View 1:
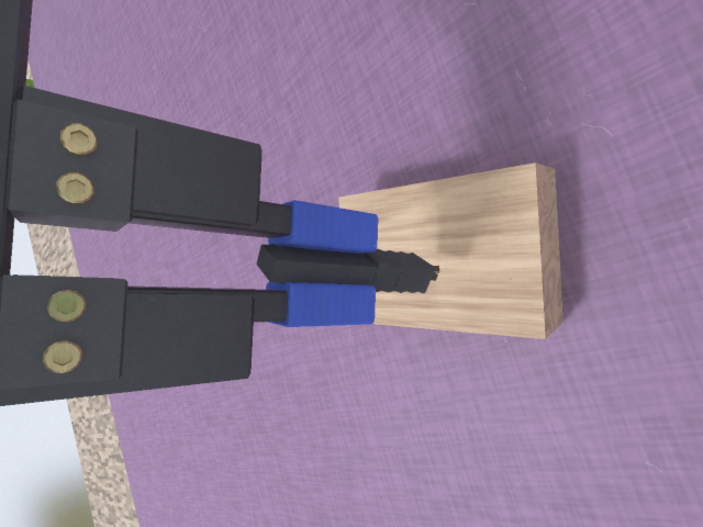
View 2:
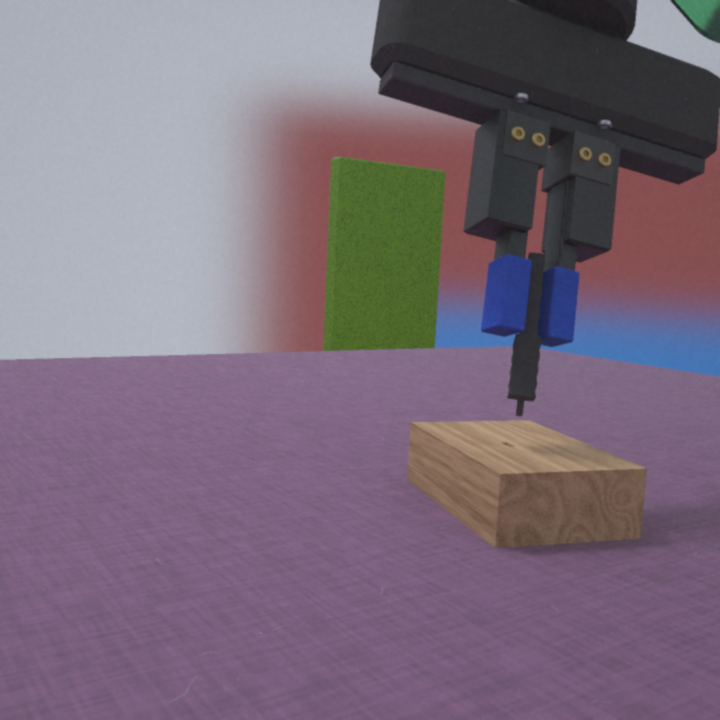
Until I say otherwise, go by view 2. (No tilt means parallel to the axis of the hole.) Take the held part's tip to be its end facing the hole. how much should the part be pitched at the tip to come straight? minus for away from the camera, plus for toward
-17°

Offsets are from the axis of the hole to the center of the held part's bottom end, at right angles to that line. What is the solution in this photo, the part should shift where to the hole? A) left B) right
A

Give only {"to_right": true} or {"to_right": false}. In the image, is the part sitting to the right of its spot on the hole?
{"to_right": true}

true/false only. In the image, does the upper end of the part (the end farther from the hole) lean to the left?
false

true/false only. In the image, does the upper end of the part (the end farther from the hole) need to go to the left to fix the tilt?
true

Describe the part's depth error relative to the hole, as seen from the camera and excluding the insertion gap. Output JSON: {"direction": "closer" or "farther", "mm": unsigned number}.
{"direction": "closer", "mm": 5}

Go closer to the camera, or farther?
Farther.
